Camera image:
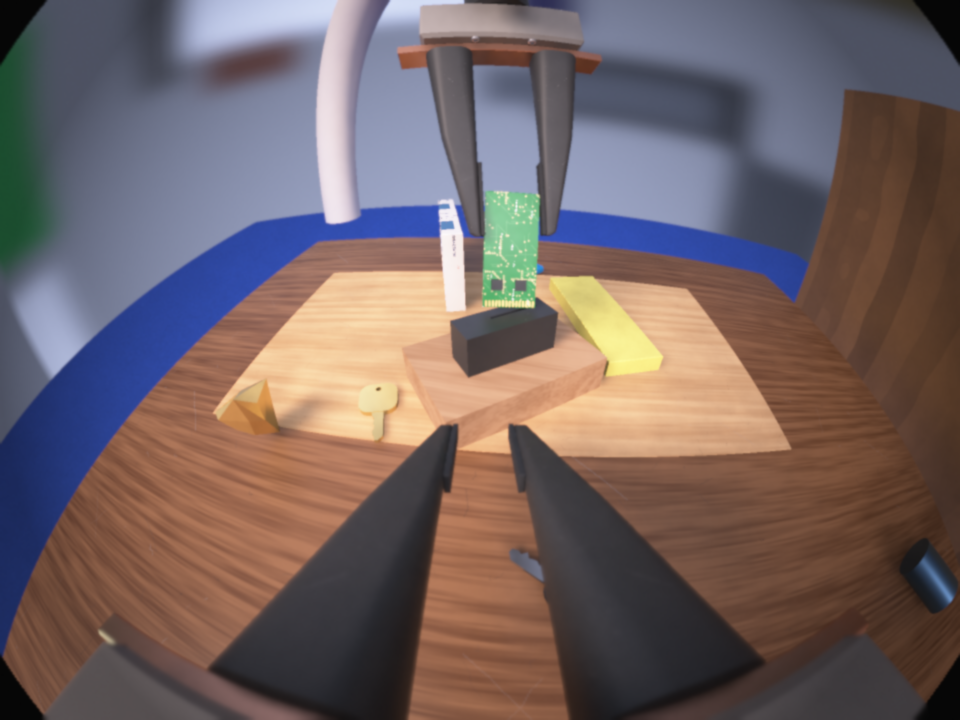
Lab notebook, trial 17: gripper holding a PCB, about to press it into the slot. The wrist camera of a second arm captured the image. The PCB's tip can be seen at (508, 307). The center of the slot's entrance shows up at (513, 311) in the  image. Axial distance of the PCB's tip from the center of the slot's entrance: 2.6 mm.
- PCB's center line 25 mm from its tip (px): (510, 265)
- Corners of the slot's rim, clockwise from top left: (489, 316), (534, 304), (536, 305), (491, 318)
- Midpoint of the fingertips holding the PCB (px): (513, 235)
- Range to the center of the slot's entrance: 21.0 cm
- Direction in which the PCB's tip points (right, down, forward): [-0.02, 0.95, 0.32]
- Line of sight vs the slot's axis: 60°
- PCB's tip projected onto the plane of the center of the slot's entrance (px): (508, 310)

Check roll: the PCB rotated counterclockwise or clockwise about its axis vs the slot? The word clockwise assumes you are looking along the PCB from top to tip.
Clockwise

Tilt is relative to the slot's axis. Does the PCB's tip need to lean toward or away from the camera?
It needs to lean away from the camera.

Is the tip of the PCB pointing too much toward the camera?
Yes
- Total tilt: 20°
